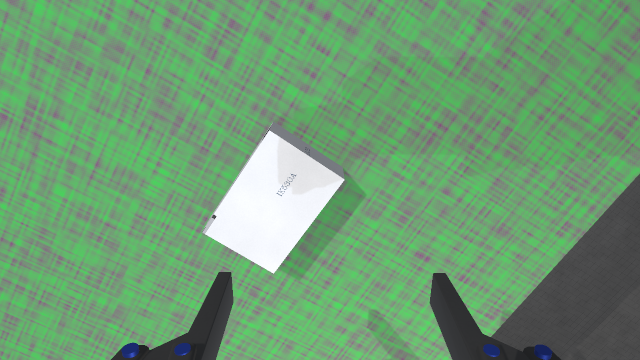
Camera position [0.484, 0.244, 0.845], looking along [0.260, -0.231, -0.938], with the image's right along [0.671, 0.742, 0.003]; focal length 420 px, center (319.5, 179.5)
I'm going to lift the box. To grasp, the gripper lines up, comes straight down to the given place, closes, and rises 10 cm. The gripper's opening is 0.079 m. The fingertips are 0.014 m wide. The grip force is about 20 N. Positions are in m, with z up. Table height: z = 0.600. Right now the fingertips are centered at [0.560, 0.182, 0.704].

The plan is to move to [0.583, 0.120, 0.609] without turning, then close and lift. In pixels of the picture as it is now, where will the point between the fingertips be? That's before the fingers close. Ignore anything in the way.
[279, 279]

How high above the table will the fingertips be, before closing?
0.009 m

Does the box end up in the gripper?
No

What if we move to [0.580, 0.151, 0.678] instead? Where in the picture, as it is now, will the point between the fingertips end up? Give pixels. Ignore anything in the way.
[309, 318]

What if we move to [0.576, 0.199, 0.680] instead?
[381, 258]

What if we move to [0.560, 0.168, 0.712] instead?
[304, 322]

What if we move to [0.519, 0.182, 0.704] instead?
[258, 218]

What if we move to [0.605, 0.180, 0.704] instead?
[398, 357]

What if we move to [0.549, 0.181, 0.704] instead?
[311, 270]

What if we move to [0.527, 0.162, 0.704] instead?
[235, 263]
